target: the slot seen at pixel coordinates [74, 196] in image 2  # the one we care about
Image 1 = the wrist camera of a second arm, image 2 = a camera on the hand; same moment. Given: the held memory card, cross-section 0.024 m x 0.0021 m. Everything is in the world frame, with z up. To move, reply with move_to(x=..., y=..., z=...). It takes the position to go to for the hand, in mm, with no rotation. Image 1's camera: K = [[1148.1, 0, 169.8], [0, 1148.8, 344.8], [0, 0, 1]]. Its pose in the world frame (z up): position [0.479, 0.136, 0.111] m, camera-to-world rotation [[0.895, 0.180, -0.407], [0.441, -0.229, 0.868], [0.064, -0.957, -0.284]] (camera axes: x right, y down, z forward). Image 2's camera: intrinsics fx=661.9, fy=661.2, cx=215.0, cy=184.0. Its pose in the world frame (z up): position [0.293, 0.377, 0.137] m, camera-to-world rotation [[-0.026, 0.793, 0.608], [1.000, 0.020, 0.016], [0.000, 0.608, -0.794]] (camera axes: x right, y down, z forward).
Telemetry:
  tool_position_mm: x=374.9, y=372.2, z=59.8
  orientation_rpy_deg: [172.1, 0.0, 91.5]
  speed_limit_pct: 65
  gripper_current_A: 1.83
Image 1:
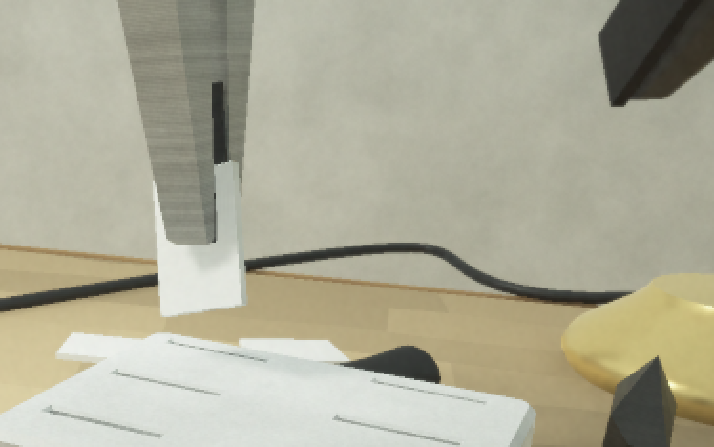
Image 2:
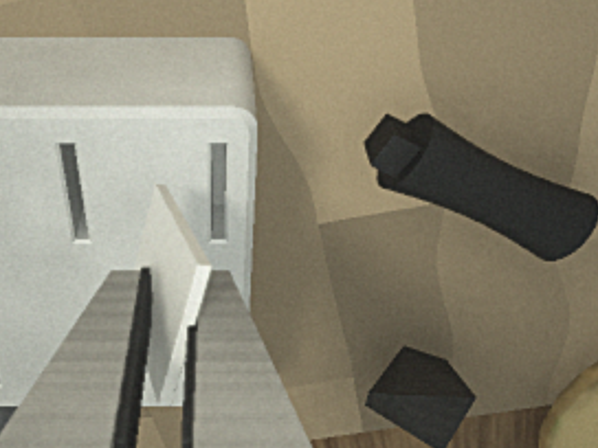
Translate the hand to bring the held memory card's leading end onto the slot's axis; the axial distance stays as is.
move_to(x=374.3, y=356.7, z=59.8)
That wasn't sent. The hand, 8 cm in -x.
move_to(x=294.9, y=372.2, z=59.8)
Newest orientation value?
[172.1, 0.0, 91.5]
